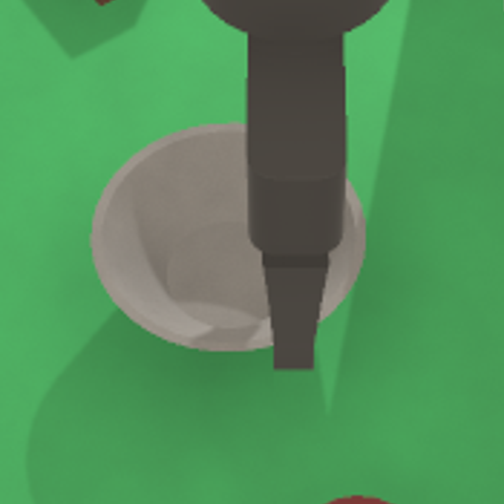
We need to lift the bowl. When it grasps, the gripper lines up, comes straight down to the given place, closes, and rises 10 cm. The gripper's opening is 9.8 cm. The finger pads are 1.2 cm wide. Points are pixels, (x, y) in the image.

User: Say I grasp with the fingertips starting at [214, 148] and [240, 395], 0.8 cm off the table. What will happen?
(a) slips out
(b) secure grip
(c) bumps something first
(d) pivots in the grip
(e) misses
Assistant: b
